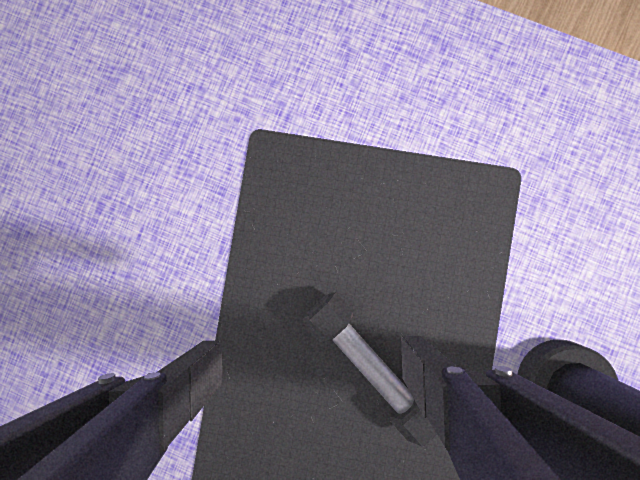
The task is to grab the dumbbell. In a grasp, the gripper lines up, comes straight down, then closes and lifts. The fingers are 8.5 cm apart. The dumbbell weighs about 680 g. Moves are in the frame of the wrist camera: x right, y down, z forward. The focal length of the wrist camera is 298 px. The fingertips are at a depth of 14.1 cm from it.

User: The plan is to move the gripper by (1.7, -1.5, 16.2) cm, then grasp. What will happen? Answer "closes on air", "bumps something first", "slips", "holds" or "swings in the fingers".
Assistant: closes on air

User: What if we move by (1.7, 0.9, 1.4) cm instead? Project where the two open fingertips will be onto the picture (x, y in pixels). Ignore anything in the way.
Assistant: (264, 367) and (427, 364)

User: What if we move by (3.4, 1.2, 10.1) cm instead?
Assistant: (305, 325) and (410, 322)

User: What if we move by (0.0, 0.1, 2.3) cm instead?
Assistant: (235, 345) and (390, 342)

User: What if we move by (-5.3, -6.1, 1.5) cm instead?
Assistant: (130, 234) and (291, 229)

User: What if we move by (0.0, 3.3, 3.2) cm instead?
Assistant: (240, 394) and (386, 392)

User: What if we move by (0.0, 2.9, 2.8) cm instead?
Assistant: (238, 391) and (388, 389)

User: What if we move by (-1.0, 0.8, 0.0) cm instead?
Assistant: (202, 377) and (381, 374)

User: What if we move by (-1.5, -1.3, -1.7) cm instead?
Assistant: (173, 346) and (377, 342)
